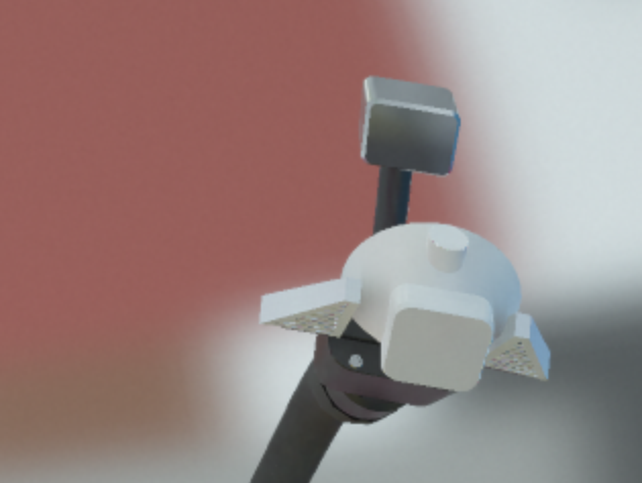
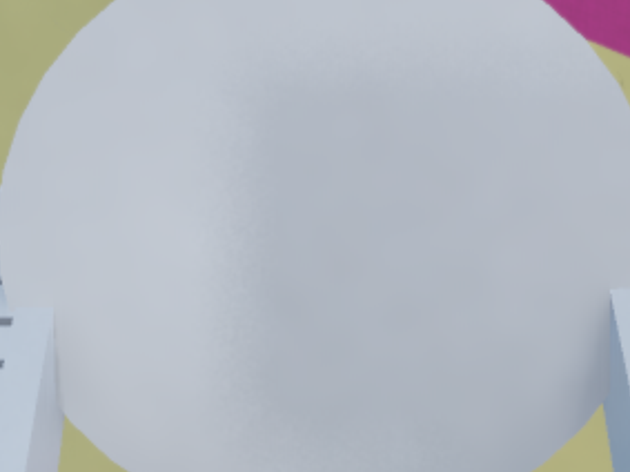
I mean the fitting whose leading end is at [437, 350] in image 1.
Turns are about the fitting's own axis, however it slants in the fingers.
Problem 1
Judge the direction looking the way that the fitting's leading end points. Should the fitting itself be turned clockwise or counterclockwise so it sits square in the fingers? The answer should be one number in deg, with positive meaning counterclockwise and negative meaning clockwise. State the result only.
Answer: 2
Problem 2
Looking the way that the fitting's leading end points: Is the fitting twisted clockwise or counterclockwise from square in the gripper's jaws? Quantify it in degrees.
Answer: 2° clockwise
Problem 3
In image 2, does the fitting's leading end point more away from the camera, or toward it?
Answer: away
